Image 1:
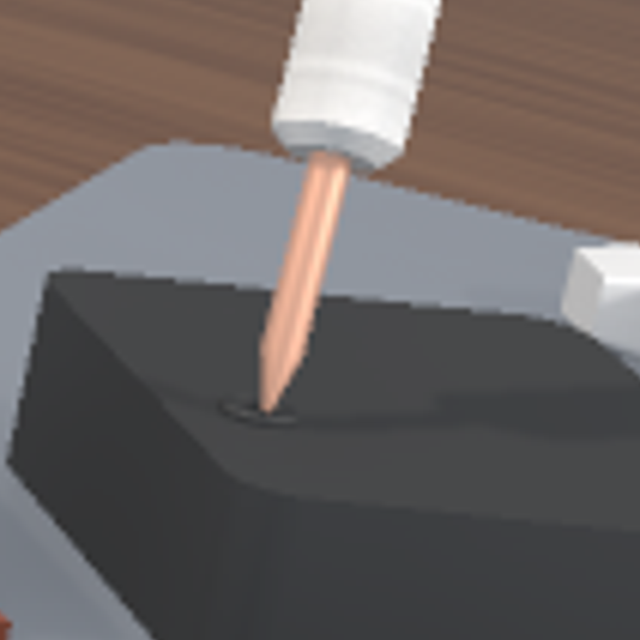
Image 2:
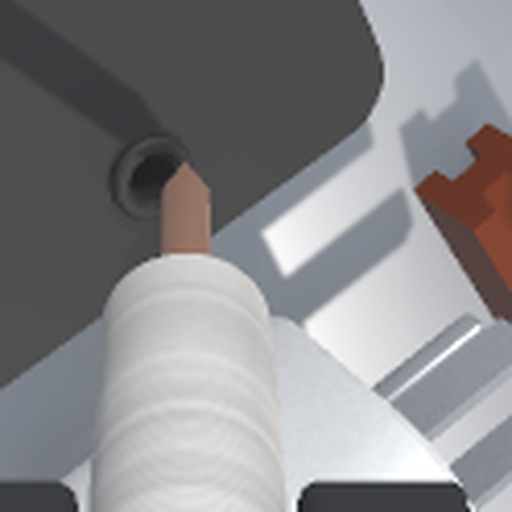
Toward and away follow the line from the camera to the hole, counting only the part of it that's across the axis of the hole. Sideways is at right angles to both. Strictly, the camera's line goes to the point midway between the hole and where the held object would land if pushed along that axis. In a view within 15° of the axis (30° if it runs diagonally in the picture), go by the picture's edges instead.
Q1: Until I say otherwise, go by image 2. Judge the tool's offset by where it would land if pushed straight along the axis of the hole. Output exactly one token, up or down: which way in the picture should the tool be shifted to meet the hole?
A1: down
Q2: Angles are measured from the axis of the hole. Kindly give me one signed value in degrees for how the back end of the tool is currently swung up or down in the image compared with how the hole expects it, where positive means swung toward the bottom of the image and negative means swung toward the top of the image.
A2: +20°
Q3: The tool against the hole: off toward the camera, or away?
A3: away
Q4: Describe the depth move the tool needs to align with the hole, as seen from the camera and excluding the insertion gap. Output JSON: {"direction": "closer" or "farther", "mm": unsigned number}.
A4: {"direction": "closer", "mm": 1}
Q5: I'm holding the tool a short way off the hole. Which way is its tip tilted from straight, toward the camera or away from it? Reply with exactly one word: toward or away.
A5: away
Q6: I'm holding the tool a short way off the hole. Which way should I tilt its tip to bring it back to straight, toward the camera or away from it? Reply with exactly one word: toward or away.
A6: toward
